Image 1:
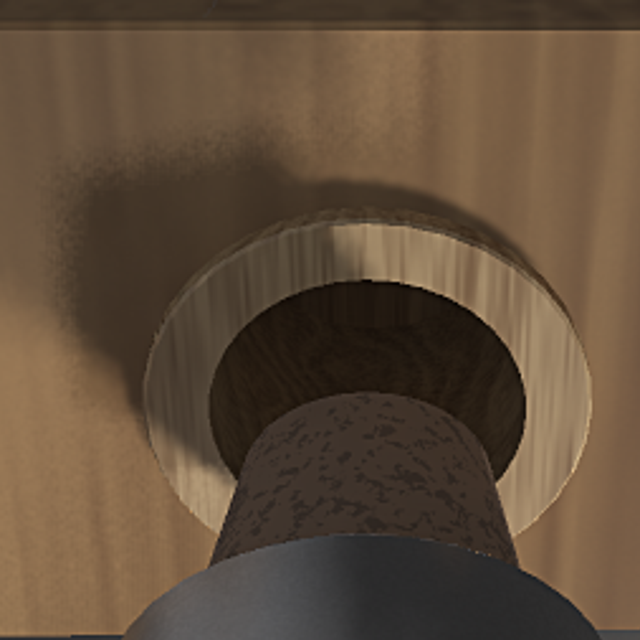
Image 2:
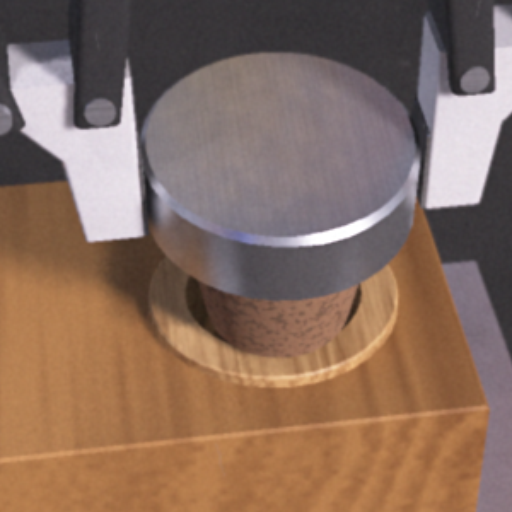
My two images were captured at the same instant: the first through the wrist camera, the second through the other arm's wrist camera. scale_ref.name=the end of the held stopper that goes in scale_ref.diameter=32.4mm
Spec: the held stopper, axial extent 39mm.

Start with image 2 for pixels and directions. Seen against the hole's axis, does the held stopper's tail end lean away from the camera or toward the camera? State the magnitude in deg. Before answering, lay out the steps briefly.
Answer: If it were straight, the held stopper would be seen about 49° from end-on
It's seen about 42° from end-on
Its tail end leans 49 - 42 = 7° toward the camera, so its leading end points away from the camera
=> toward, 7 deg
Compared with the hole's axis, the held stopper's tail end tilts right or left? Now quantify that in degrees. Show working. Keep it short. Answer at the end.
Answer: Leading end at [278, 303]
30 mm back along its center line: [280, 180]
If it were straight, that would be at [276, 167]
The difference has a component of 3.8 px right
At about 6.02 px/mm, that's 3.8 / 6.02 = 0.6 mm
Its tail end leans asin(0.6 / 30) = 1° that way, so its leading end points left
=> right, 1 deg
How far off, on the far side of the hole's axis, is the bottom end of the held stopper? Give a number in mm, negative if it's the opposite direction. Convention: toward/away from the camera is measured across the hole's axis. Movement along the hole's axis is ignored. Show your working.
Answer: Image 2: leading end at [278, 303], hole at [273, 290]
Image 1: leading end at [367, 483], hole at [368, 413]
Let g be the gap along the axis, d the offset away from image 2's camera, and s the offset to the right in image 2
s ≈ 0.8 mm
In image 2 it looks -2.3 mm out along the axis: 0.76 g + 0.65 d = -2.3
In image 1 it looks 7.0 mm out along the axis: 0.63 g - 0.77 d + 0.07 s = 7.0
Solving: g = 2.8 mm, d = -6.8 mm
=> -6.8
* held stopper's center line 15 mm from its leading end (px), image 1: [364, 607]
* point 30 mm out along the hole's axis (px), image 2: [271, 157]
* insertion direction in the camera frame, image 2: [-0.02, 0.66, 0.75]
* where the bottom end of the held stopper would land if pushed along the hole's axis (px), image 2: [278, 314]
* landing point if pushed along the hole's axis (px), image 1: [367, 465]
